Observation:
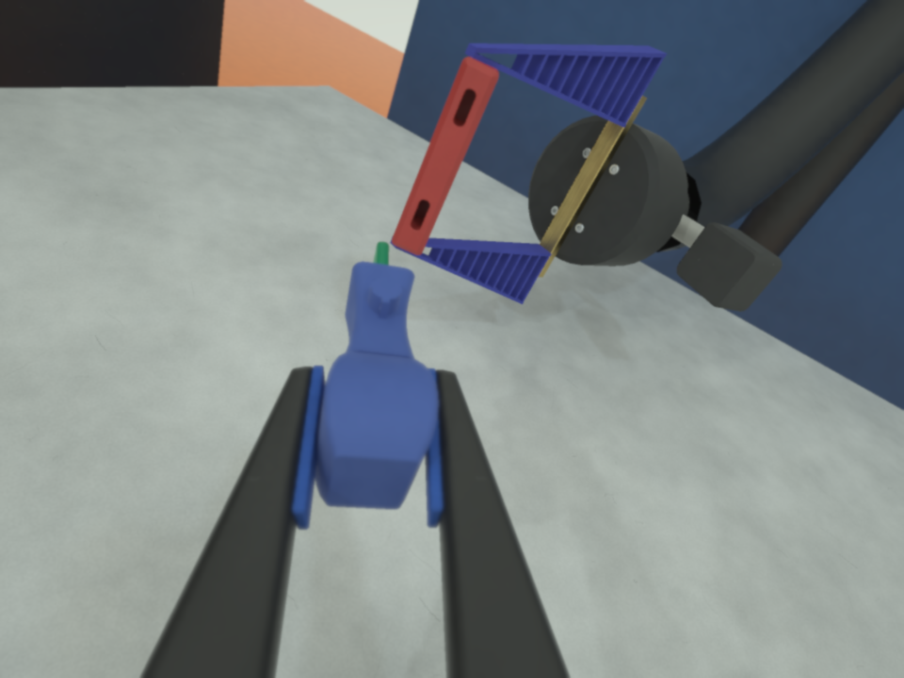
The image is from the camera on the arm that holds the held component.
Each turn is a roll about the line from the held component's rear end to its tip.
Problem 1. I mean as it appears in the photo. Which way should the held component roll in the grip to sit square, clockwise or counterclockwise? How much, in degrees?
Counterclockwise, 8 degrees
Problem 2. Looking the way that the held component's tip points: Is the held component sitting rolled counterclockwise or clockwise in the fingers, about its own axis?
Clockwise
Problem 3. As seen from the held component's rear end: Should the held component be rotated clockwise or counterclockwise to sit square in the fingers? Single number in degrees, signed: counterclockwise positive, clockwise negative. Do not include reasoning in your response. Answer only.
8
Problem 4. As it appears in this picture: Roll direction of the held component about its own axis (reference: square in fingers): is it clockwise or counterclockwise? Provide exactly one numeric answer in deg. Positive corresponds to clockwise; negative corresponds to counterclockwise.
8
